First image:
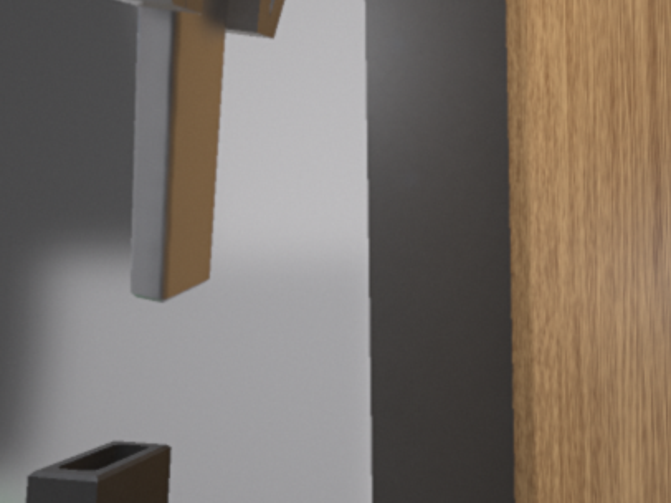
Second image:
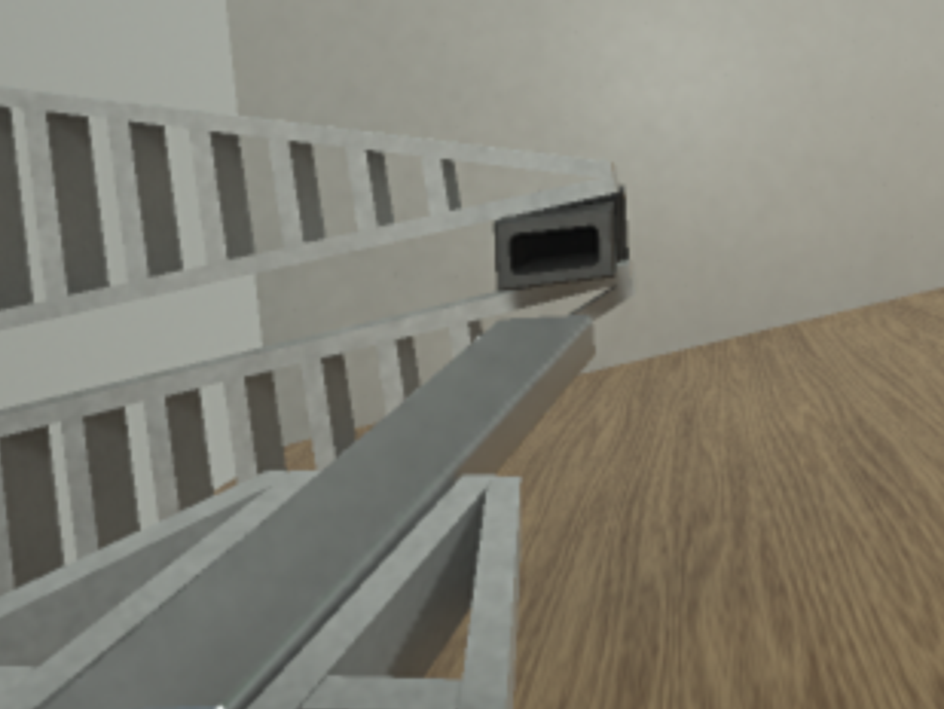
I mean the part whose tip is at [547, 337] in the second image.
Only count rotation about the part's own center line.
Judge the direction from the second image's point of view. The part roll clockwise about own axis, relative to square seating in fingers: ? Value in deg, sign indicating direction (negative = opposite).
-4

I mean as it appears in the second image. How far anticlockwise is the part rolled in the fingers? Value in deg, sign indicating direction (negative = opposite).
4
